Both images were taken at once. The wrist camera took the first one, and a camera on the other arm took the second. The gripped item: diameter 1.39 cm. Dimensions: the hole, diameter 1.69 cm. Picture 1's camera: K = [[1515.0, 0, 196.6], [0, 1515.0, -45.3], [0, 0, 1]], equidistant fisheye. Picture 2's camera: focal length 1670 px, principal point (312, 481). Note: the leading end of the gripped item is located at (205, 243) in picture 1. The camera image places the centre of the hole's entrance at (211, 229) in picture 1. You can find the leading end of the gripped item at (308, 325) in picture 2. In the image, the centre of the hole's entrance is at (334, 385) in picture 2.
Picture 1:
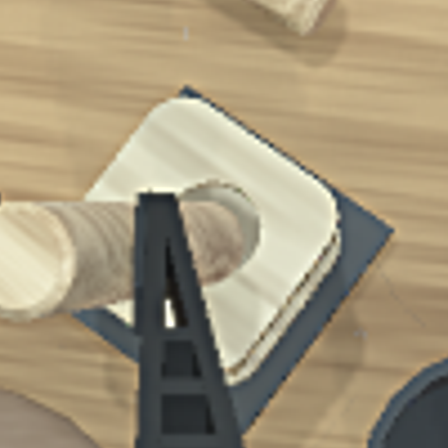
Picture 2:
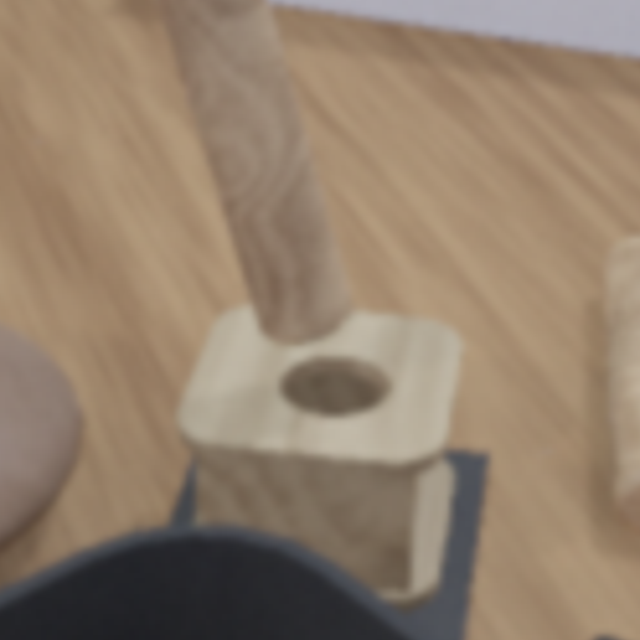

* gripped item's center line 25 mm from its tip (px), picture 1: (158, 247)
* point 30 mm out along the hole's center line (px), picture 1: (193, 194)
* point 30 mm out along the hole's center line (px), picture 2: (336, 202)
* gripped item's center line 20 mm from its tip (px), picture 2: (271, 199)
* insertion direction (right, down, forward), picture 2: [0.00, 0.80, 0.60]
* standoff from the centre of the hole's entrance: 12 mm
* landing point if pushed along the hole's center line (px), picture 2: (308, 393)
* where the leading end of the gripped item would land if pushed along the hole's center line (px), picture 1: (212, 254)
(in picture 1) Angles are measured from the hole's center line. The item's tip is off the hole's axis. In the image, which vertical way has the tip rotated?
Up
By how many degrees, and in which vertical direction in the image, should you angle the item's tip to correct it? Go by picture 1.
11.1° down
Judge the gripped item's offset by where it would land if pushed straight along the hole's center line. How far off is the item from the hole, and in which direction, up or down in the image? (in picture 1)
4 mm down
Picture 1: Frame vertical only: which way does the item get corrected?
Toward the top
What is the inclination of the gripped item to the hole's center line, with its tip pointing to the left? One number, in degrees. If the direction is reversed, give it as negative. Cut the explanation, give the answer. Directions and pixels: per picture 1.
-10.7
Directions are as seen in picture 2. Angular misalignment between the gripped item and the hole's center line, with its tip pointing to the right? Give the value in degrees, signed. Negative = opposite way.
14.9
